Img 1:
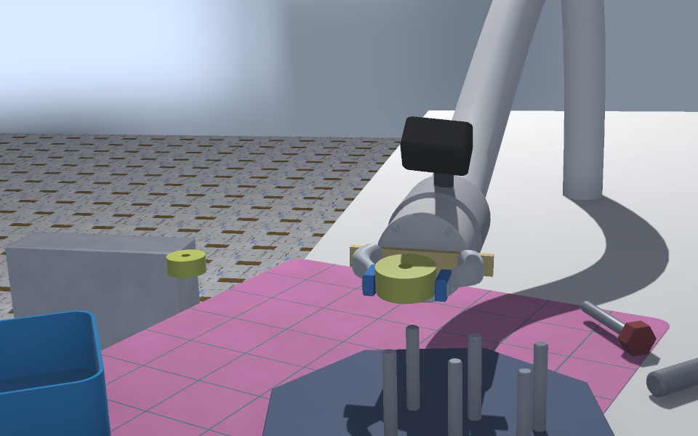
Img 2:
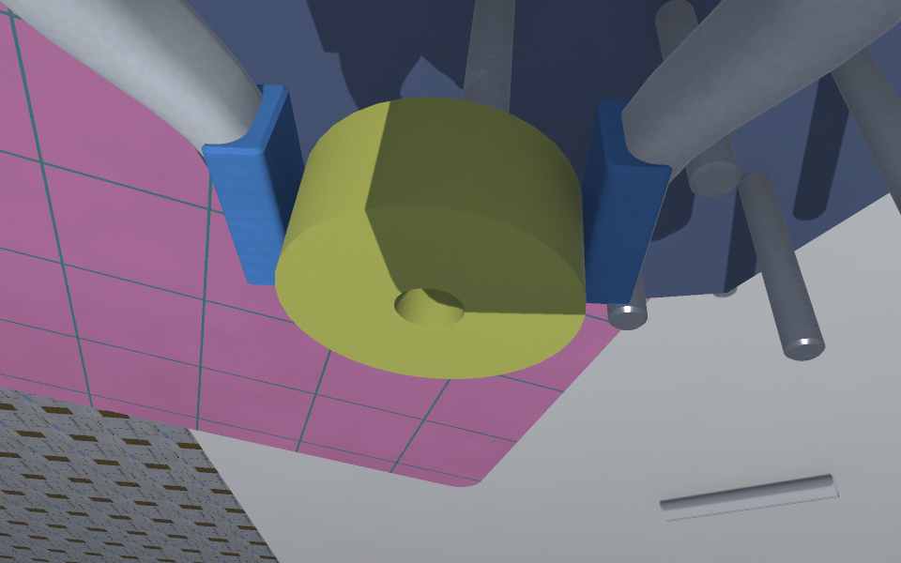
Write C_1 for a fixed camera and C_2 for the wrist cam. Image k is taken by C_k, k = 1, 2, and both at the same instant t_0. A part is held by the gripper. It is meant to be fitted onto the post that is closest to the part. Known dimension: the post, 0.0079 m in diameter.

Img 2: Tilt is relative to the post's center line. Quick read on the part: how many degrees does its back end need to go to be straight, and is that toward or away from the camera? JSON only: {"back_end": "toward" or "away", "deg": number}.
{"back_end": "toward", "deg": 5}
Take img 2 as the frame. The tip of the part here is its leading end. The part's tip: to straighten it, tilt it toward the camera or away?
Away, by 5°.
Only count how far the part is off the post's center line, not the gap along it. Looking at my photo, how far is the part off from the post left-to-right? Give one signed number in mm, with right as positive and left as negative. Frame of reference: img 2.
-4.6 mm
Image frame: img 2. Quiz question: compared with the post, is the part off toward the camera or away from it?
Toward it
